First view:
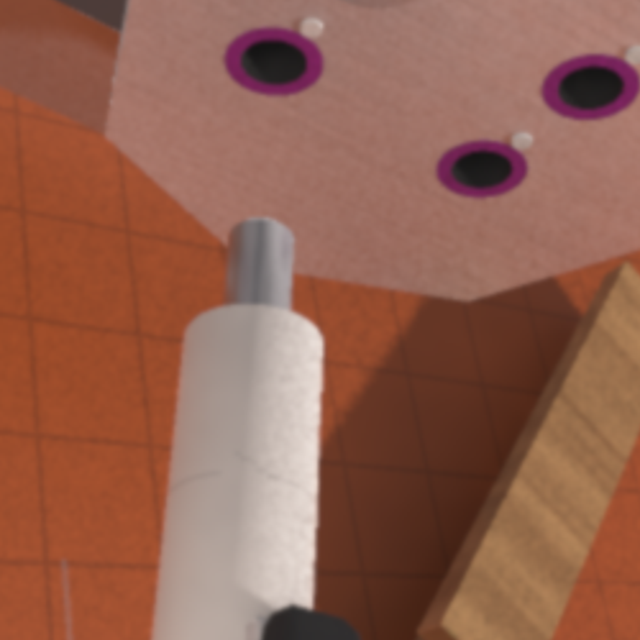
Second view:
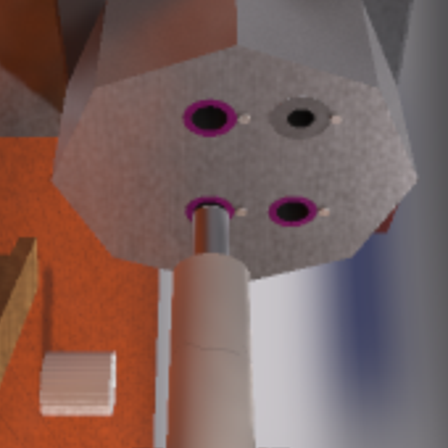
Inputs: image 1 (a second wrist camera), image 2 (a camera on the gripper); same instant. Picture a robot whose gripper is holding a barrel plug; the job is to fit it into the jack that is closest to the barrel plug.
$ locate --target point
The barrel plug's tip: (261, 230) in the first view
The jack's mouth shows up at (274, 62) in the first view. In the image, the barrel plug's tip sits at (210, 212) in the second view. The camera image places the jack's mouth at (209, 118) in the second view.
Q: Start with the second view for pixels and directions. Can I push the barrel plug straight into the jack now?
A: Yes. It's lined up and straight, so push it straight in.
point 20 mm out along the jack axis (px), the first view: (261, 236)
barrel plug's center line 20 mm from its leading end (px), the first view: (246, 443)
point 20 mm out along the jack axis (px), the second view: (209, 215)
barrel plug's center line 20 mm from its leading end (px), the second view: (210, 334)
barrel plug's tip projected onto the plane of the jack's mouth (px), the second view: (210, 117)
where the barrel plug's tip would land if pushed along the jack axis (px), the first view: (273, 60)
